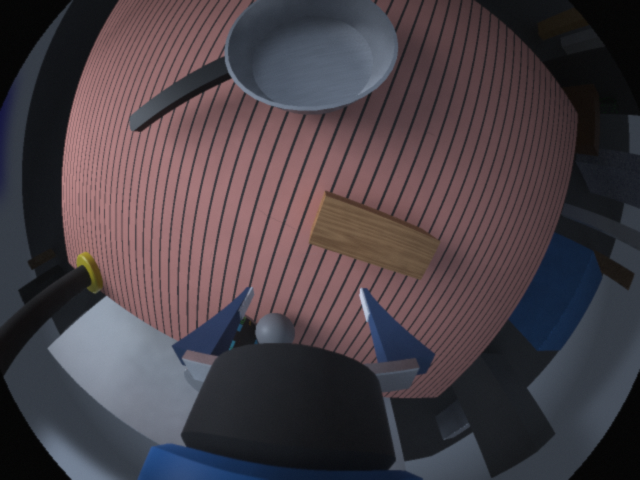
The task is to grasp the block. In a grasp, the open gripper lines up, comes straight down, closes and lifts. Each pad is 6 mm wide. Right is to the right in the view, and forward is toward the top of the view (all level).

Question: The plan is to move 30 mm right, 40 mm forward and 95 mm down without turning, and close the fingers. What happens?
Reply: It slips out as the fingers close.

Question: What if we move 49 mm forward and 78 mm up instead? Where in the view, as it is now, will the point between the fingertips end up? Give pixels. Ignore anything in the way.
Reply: (269, 299)

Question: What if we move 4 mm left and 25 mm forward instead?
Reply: (297, 255)

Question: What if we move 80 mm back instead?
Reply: (309, 370)

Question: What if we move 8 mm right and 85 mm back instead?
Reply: (319, 374)
